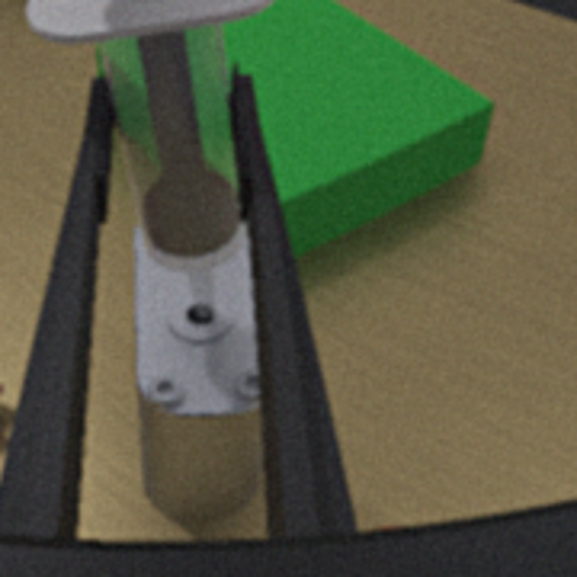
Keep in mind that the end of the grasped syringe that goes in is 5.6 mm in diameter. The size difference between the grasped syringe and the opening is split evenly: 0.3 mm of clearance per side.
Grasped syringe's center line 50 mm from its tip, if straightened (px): (211, 109)

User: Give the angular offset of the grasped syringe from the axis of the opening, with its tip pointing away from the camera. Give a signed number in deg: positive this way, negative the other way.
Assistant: 3

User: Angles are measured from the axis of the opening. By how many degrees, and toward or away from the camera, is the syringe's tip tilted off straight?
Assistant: 3 degrees, away from the camera.
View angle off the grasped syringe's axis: 39°

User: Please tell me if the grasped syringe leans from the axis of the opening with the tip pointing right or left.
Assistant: Right

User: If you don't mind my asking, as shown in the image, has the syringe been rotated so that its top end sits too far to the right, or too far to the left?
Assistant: Its top end sits 7° too far to the left.
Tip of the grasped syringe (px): (206, 308)
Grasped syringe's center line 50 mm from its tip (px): (175, 120)
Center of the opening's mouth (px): (200, 314)
